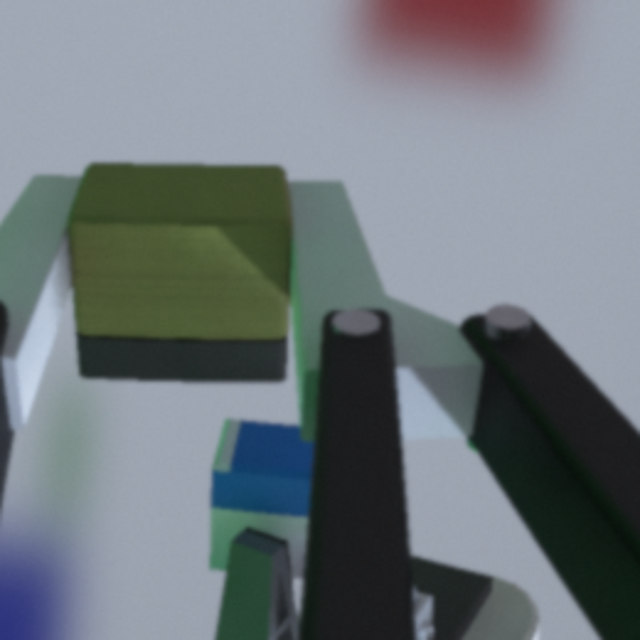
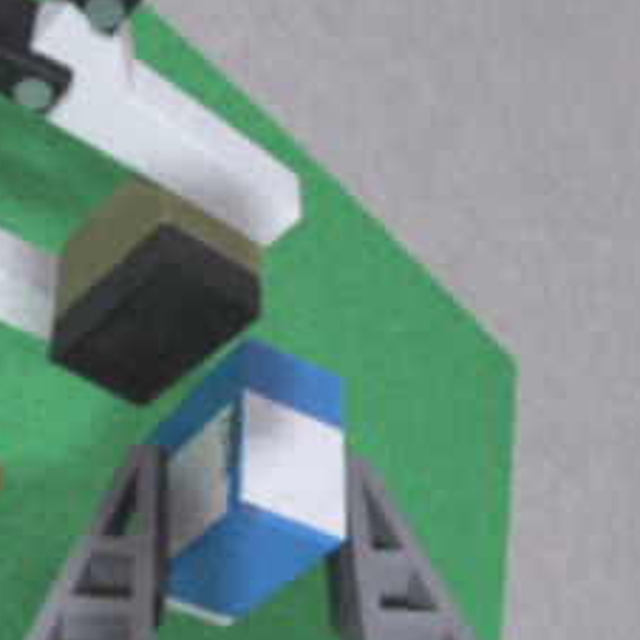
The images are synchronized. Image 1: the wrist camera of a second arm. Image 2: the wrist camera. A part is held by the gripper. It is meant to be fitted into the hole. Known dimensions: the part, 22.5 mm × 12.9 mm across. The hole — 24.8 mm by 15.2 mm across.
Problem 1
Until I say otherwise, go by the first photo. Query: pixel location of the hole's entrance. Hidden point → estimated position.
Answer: (184, 344)
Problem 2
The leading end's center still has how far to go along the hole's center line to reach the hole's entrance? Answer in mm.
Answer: 20 mm
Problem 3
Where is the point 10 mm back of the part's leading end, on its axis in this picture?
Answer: (289, 494)
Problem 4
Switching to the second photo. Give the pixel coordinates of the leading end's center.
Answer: (239, 403)
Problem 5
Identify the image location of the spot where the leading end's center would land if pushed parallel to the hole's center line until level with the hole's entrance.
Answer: (236, 281)
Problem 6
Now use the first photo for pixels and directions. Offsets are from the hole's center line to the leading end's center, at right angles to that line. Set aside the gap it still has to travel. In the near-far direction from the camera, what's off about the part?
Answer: It's too far from the camera.
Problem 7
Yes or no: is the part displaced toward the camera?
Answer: No
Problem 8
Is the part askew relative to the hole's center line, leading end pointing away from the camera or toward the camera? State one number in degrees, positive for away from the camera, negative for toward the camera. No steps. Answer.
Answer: +2
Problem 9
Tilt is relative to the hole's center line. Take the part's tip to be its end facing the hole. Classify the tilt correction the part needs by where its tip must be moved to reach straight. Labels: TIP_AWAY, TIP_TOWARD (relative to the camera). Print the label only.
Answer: TIP_TOWARD
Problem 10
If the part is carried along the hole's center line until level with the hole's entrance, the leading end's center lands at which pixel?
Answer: (298, 338)
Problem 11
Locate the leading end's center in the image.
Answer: (293, 446)
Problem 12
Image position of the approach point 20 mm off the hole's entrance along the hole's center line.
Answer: (187, 452)
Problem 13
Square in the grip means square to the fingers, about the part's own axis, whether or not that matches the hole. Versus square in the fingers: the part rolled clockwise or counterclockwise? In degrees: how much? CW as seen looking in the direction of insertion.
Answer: 27° clockwise
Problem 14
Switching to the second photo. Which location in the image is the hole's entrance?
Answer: (152, 337)
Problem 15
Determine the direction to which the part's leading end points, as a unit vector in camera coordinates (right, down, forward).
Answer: [0.08, -0.81, 0.58]
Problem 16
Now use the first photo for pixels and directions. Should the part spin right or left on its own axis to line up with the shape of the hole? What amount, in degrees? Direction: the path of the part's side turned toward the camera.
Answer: 8° right
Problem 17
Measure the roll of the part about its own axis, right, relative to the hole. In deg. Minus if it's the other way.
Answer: -8
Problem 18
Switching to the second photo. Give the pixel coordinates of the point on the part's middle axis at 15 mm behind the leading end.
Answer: (236, 508)
